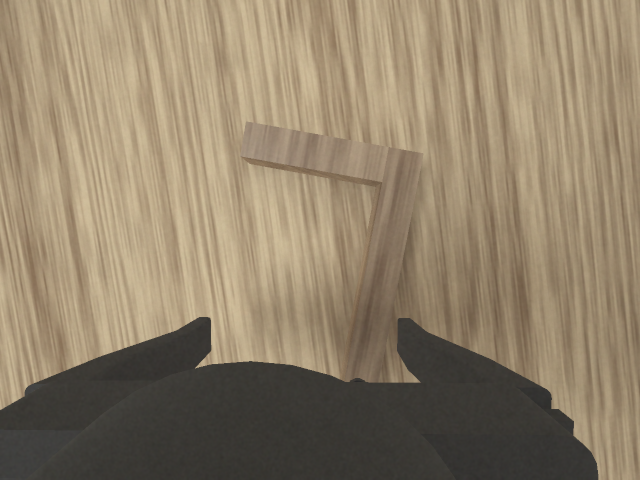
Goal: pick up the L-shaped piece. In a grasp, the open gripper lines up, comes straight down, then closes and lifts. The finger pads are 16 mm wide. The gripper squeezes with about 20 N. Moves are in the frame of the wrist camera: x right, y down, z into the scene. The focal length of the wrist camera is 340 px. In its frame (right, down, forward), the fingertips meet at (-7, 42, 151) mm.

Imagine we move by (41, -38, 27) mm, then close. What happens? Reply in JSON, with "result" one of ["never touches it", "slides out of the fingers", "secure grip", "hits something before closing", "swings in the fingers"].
{"result": "secure grip"}

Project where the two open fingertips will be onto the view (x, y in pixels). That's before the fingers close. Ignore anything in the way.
(306, 248) and (465, 248)

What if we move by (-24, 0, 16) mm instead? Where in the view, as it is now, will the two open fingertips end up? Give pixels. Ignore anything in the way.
(172, 325) and (340, 326)

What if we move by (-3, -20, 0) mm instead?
(204, 290) and (390, 290)
